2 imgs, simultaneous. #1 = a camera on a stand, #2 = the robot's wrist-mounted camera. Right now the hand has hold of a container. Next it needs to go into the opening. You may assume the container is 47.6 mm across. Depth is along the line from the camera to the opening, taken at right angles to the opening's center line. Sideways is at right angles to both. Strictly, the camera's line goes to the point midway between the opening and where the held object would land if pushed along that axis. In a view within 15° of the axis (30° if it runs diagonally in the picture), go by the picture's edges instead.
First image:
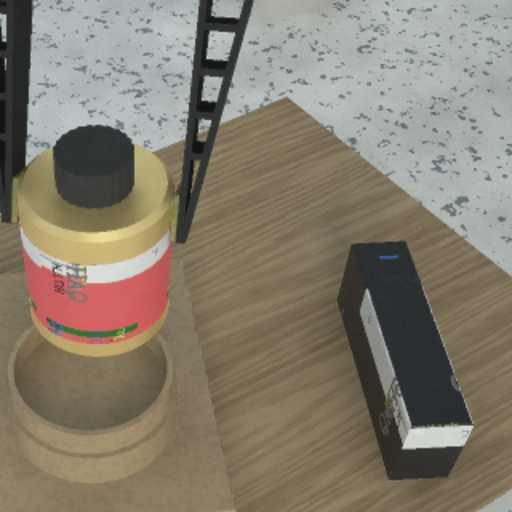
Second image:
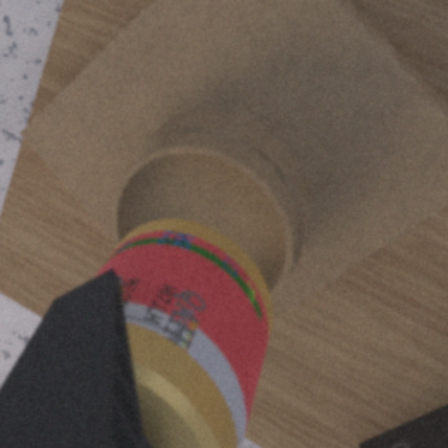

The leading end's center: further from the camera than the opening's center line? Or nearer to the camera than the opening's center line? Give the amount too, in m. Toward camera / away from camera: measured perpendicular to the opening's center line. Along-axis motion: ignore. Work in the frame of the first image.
0.0037 m further

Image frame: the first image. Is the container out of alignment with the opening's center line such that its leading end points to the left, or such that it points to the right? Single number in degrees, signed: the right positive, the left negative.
0

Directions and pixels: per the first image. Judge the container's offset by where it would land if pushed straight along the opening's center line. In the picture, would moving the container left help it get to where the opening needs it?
Yes

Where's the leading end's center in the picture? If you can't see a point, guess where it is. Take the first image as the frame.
(99, 306)

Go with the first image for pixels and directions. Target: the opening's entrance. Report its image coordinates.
(90, 366)

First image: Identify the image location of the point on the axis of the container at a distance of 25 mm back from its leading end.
(97, 255)

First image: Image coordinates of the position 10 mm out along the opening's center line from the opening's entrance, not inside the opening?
(89, 349)

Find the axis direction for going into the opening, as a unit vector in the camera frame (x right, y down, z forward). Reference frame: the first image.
[0.04, 0.63, 0.77]

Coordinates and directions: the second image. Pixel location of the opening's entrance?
(197, 235)

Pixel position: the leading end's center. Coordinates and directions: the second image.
(188, 294)

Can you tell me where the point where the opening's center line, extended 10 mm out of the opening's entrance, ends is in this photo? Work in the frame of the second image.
(188, 252)

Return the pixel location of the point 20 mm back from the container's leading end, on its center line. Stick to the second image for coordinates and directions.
(166, 342)

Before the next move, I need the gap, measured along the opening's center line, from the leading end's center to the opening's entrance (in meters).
0.0285

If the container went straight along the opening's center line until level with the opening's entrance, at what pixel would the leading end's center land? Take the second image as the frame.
(214, 240)

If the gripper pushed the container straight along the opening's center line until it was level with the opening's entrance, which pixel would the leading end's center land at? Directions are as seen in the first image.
(101, 358)

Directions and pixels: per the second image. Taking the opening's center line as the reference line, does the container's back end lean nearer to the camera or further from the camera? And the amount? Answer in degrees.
0 degrees
